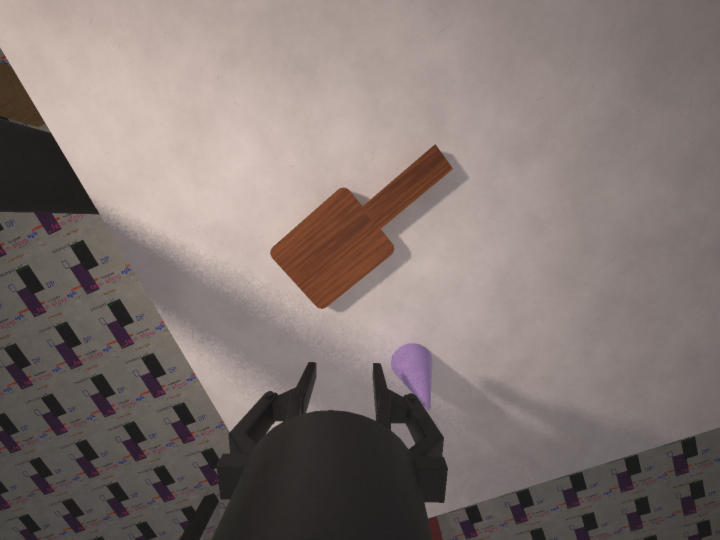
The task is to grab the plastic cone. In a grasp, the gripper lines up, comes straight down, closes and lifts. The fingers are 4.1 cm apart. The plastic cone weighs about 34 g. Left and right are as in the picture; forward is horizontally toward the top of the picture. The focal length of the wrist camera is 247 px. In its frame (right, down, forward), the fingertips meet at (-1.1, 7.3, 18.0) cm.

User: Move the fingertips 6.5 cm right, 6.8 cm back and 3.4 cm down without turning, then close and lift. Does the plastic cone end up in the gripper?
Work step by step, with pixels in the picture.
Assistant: Open fingertips: (397, 415) and (441, 416)
Their height above the table: 4.6 cm
Way in: clear.
Between the pads: nothing. They close 1.2 cm to the side of it.
Answer: No

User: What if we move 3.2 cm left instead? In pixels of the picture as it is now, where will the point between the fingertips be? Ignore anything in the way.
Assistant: (300, 370)

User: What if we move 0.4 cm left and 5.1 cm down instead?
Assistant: (343, 337)

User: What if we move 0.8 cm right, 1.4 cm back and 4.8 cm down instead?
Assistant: (356, 353)
